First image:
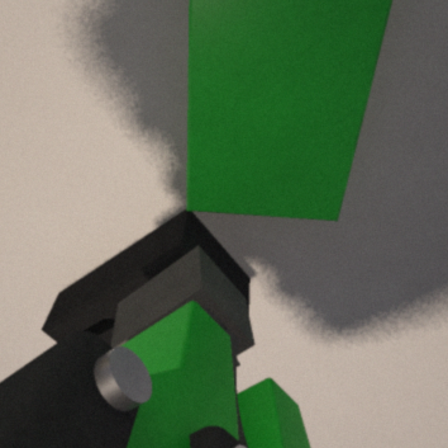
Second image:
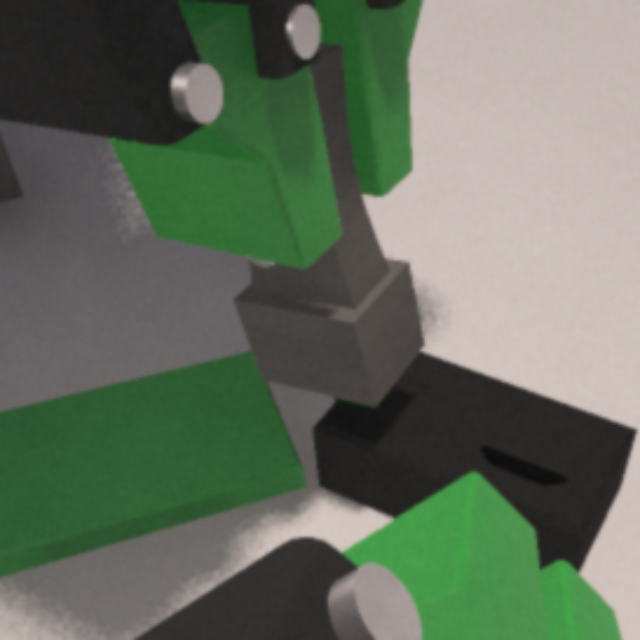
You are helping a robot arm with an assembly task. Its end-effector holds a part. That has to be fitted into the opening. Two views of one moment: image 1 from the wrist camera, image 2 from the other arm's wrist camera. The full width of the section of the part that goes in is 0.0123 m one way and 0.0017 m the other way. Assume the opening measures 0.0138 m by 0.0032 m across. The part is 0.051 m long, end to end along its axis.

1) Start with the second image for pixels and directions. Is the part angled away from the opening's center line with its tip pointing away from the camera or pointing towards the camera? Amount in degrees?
Towards, 4°

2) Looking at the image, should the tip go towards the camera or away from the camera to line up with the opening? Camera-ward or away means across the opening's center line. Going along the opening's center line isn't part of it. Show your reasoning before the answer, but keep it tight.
The second image: tip at (356, 405), opening at (521, 467)
The first image: tip at (181, 278), opening at (96, 330)
Let g be the gap along the axis, d the offset away from the second image's camera, and s the offset to the right in the second image
s ≈ -24.9 mm
In the second image it looks 5.7 mm out along the axis: 0.67 g + 0.74 d + 0.11 s = 5.7
In the first image it looks 12.7 mm across the axis (right is positive): 1.0 d - 0.08 s = 12.7
Solving: g = 0.8 mm, d = 10.7 mm
=> Towards

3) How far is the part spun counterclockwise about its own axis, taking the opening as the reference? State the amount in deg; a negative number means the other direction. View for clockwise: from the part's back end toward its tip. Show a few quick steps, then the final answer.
Across its tip, its midline runs from (332, 399) to (379, 411)
Matched to the opening, that would run from (332, 399) to (379, 411)
So it's rolled about 0°
=> 0

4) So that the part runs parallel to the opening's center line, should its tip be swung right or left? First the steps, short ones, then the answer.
Tip at (356, 405)
20 mm back along its center line: (325, 295)
If it were straight, that would be at (349, 299)
The difference has a component of 25.1 px left
At about 7.36 px/mm, that's 25.1 / 7.36 = 3.4 mm
Its back end leans asin(3.4 / 20) = 10° that way, so its tip points right
=> Left

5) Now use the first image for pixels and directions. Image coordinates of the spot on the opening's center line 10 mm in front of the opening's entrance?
(84, 362)

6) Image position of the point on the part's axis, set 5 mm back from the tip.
(181, 291)

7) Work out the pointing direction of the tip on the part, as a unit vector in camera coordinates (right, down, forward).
[-0.02, -0.56, 0.83]

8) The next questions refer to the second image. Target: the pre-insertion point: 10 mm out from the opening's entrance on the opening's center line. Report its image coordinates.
(528, 419)

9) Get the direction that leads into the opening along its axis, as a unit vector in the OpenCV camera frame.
[-0.03, 0.67, 0.74]

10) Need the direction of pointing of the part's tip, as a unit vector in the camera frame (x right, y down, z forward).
[0.14, 0.71, 0.69]

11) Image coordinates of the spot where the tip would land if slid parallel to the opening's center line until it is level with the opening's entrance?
(356, 409)

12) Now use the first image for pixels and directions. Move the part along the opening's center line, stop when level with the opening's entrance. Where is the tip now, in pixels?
(181, 275)

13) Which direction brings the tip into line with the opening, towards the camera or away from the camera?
Away

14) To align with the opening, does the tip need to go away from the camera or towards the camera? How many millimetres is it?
Away, 22.8 mm
